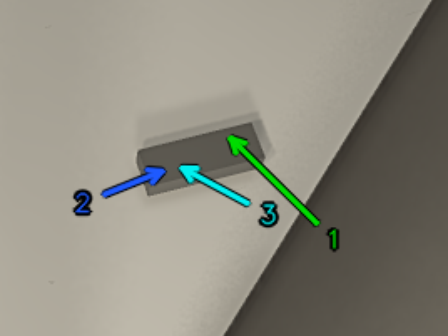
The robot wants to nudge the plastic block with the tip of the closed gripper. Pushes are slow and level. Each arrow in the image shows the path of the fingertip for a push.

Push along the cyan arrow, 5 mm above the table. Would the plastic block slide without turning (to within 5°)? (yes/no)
no
